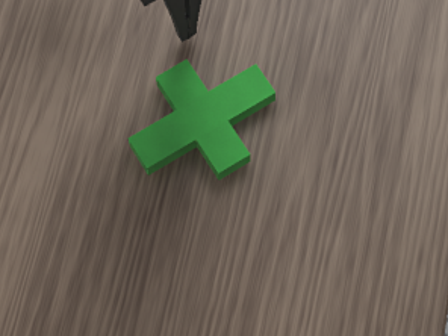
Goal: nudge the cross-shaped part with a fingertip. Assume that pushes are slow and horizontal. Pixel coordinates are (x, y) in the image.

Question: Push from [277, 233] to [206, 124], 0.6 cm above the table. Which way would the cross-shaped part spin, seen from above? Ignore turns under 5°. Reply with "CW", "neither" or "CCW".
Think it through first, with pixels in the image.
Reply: In the image, it goes mostly up.
The center of mass is at [202, 119].
The push's line passes through the center of mass.
Pushing up, through the center of mass, slides it with almost no turn.
Answer: neither
